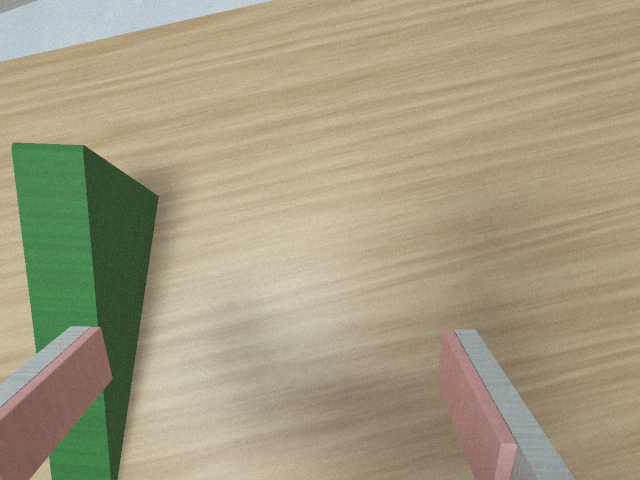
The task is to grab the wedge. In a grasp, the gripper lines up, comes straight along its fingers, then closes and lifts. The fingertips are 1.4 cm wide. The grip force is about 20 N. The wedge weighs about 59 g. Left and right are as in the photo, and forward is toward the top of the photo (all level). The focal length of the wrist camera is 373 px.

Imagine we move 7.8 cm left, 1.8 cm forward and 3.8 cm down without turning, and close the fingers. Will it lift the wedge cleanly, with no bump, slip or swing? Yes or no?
Yes

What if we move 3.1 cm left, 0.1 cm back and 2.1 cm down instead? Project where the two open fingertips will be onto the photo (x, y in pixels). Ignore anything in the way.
(43, 347) and (308, 350)

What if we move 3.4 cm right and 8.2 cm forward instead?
(262, 42) and (548, 38)
